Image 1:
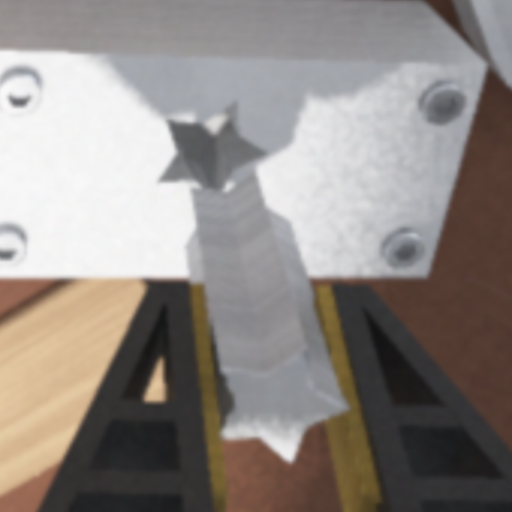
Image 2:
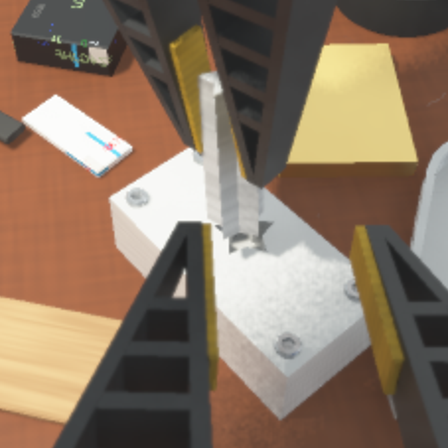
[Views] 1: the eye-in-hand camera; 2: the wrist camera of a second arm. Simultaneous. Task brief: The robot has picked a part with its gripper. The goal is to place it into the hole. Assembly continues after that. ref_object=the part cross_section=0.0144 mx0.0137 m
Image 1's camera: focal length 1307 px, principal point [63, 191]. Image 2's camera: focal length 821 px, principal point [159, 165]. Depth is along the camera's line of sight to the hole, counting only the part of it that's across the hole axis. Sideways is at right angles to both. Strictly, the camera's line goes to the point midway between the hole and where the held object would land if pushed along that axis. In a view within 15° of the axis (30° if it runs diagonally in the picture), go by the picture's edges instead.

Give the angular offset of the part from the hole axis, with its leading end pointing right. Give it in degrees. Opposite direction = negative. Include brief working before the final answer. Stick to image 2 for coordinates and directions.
Leading end at [236, 222]
20 mm back along its center line: [234, 160]
If it were straight, that would be at [239, 170]
The difference has a component of 5.7 px left
At about 4.28 px/mm, that's 5.7 / 4.28 = 1.3 mm
Its back end leans asin(1.3 / 20) = 4° that way, so its leading end points right
Answer: 4

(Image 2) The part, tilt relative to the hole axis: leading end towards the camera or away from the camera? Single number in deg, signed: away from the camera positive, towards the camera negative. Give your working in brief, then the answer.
Leading end at [236, 222]
20 mm back along its center line: [234, 160]
If it were straight, that would be at [239, 170]
The difference has a component of 10.8 px away from the camera
At about 3.21 px/mm, that's 10.8 / 3.21 = 3.4 mm
Its back end leans asin(3.4 / 20) = 10° that way, so its leading end points towards the camera
Answer: -10

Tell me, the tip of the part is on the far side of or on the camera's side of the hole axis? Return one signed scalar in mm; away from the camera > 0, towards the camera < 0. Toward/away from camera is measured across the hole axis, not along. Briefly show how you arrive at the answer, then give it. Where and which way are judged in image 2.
Image 2: leading end at [236, 222], hole at [244, 232]
Image 1: leading end at [232, 217], hole at [209, 152]
Let g be the gap along the axis, d the offset away from image 2's camera, and s the offset to the right in image 2
s ≈ -2.1 mm
In image 2 it looks 2.4 mm out along the axis: 0.59 g + 0.8 d + 0.01 s = 2.4
In image 1 it looks 9.1 mm out along the axis: 0.54 g - 0.82 d - 0.2 s = 9.1
Solving: g = 9.8 mm, d = -4.2 mm
Answer: -4.2

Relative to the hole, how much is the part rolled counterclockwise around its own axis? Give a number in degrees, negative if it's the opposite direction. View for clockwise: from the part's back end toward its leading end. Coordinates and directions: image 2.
3
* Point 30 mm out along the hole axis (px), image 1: [271, 274]
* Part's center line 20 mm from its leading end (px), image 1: [250, 293]
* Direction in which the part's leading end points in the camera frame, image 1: [0.01, -0.43, 0.90]
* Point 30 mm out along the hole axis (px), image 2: [249, 156]
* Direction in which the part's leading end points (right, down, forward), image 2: [0.09, 0.78, 0.62]
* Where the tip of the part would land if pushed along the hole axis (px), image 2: [235, 244]
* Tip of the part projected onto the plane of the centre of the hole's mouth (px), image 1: [214, 181]

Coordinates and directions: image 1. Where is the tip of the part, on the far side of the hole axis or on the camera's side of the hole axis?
Far side

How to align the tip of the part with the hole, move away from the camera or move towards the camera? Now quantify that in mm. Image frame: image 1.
4.6 mm towards
